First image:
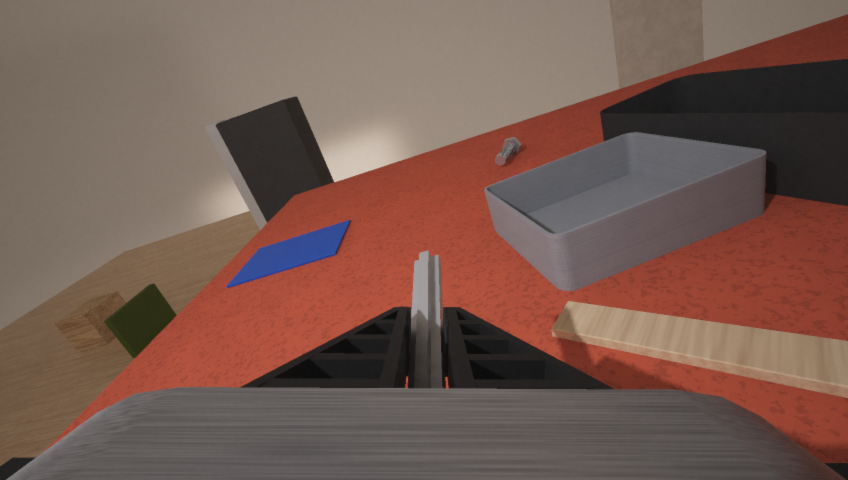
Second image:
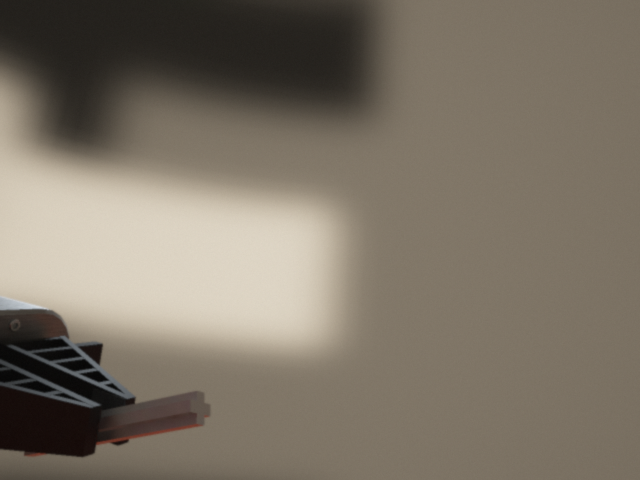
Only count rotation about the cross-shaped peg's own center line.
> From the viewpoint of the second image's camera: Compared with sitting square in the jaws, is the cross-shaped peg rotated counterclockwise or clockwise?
Clockwise
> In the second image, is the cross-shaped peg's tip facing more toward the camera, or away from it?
Toward
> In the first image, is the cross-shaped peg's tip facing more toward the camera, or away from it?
Away
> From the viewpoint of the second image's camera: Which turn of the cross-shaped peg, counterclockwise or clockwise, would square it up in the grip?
Counterclockwise
